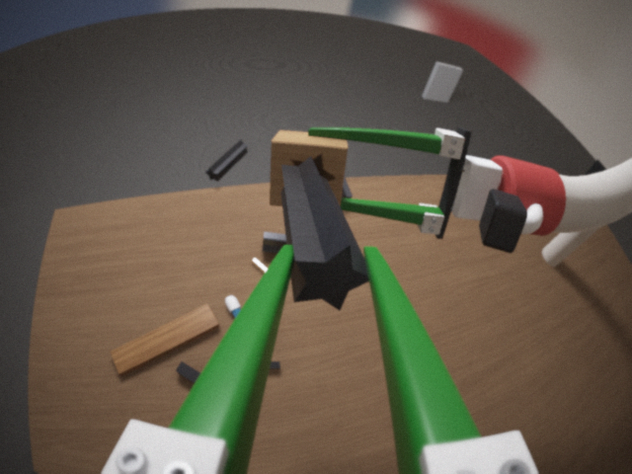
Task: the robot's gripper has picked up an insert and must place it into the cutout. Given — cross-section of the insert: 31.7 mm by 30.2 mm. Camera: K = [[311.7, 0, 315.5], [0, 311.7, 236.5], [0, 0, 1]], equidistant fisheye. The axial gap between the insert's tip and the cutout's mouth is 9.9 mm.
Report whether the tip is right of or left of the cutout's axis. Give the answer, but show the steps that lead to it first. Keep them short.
Tip at (301, 178), cutout at (311, 176)
Gap along the axis ≈ 9.9 mm
Pushed straight in, it lands at (303, 174)
Its miss has a component of 8.5 px left
Scale that way ≈ 1.46 px/mm
Offset = 8.5 / 1.46 = 5.8 mm
Final answer: left
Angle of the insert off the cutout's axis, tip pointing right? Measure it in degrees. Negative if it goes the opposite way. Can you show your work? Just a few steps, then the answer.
Tip at (301, 178)
50 mm back along its center line: (311, 213)
If it were straight, that would be at (292, 212)
The difference has a component of 18.6 px right
At about 1.95 px/mm, that's 18.6 / 1.95 = 9.5 mm
Its back end leans asin(9.5 / 50) = 11° that way, so its tip points left
Final answer: -11
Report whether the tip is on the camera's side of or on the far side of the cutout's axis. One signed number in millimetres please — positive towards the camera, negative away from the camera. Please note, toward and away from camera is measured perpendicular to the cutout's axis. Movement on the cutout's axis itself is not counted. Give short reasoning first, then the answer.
Tip at (301, 178), cutout at (311, 176)
Gap along the axis ≈ 9.9 mm
Pushed straight in, it lands at (303, 174)
Its miss has a component of 0.6 px towards the camera
Scale that way ≈ 1.37 px/mm
Offset = 0.6 / 1.37 = 0.4 mm
Final answer: 0.4
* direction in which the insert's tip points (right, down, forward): [-0.14, -0.52, 0.84]
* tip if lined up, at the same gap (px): (310, 181)
